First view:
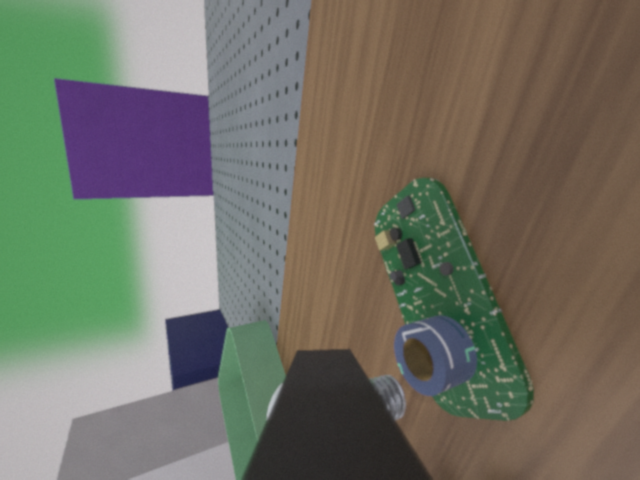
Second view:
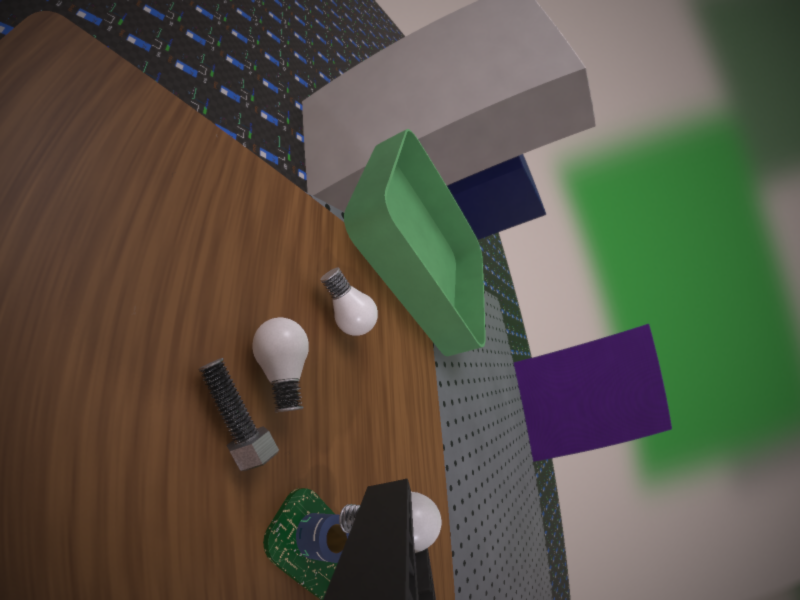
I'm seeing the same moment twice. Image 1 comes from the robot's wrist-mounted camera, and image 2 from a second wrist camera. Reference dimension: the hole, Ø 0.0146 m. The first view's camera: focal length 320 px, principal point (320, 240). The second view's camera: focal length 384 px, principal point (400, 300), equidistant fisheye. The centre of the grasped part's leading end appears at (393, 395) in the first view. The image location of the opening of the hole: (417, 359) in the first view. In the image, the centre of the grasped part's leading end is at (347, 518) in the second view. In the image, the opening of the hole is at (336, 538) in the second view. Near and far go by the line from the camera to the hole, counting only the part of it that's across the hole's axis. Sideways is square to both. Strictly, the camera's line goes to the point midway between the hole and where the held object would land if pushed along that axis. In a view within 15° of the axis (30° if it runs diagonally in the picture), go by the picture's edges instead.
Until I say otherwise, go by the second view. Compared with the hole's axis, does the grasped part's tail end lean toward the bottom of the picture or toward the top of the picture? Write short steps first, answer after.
Leading end at (347, 518)
30 mm back along its center line: (407, 522)
If it were straight, that would be at (404, 519)
The difference has a component of 2.4 px toward the bottom of the picture
At about 2.33 px/mm, that's 2.4 / 2.33 = 1.0 mm
Its tail end leans asin(1.0 / 30) = 2° that way, so its leading end points toward the top of the picture
Final answer: down
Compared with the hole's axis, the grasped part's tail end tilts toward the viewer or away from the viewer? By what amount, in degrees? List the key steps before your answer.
If it were straight, the grasped part would be seen about 50° from end-on
It's seen about 55° from end-on
Its tail end leans 55 - 50 = 5° away from the viewer, so its leading end points toward the viewer
Final answer: away, 5°
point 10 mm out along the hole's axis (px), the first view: (395, 367)
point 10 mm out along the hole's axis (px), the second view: (353, 540)
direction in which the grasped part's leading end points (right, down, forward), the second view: [-0.88, 0.22, 0.41]
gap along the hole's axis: 9.7 mm
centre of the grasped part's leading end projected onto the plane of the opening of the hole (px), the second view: (331, 517)
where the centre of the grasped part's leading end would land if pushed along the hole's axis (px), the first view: (414, 387)
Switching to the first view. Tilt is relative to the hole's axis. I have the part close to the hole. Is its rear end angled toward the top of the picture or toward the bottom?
Top
